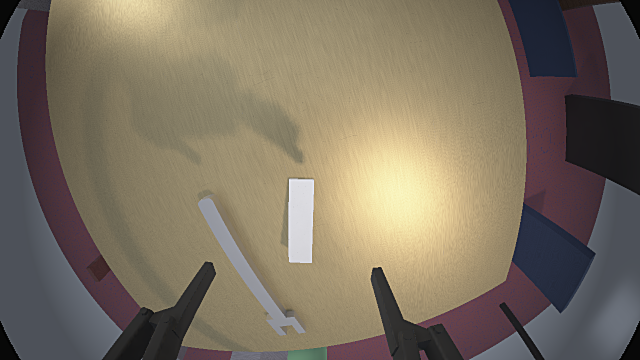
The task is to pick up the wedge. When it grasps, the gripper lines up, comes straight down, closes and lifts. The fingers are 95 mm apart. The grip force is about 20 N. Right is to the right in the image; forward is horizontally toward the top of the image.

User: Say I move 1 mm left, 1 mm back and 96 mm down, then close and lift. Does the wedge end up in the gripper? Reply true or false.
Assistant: true

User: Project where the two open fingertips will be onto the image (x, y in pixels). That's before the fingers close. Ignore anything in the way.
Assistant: (252, 204) and (349, 205)
